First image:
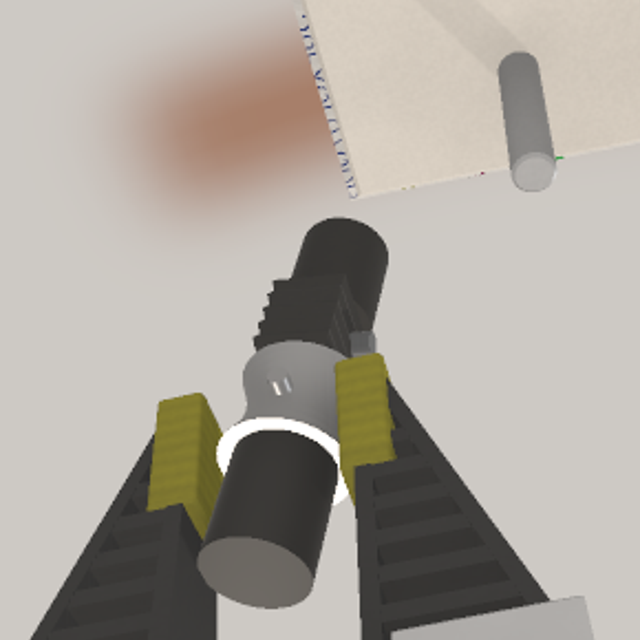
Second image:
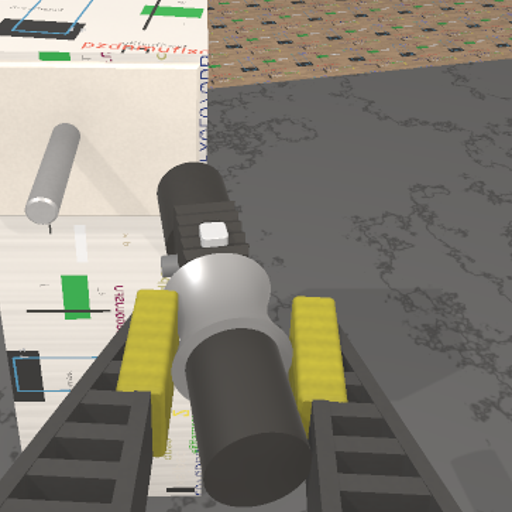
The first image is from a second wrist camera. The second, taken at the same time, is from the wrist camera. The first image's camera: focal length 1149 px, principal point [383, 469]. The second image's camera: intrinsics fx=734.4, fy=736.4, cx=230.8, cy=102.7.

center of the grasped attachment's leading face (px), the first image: [345, 252]
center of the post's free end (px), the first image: [534, 174]
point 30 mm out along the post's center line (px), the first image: [556, 321]
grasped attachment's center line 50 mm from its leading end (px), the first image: [266, 534]
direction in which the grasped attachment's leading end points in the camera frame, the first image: [0.15, -0.74, 0.65]
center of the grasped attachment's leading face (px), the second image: [190, 189]
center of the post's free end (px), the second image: [41, 212]
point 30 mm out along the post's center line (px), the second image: [0, 336]
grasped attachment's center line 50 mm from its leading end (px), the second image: [248, 429]
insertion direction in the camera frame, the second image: [-0.04, -0.46, 0.89]
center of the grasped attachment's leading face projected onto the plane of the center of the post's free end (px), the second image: [190, 186]
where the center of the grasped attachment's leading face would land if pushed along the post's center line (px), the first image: [345, 248]
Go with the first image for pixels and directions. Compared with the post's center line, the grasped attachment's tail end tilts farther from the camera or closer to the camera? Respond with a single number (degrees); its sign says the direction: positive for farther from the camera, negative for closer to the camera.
1.0
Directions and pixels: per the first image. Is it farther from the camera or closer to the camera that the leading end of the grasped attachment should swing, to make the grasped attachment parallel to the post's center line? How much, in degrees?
farther, 1.0 deg
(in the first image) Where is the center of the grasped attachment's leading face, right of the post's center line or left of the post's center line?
left
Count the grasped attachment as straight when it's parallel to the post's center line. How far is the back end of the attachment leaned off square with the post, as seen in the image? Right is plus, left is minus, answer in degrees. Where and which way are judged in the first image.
-8.6°
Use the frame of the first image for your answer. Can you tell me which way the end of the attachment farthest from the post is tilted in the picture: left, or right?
Left
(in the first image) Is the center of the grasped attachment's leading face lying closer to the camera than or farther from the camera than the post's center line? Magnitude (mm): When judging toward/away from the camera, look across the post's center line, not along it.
farther, 9.9 mm
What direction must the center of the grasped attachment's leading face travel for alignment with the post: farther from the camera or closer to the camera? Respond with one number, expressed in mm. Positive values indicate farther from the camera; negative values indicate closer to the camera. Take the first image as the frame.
-9.9
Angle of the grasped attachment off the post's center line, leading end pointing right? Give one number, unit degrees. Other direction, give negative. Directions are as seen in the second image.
-8.6
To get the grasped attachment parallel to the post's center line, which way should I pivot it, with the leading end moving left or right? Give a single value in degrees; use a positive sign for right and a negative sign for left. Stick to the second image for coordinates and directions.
8.6
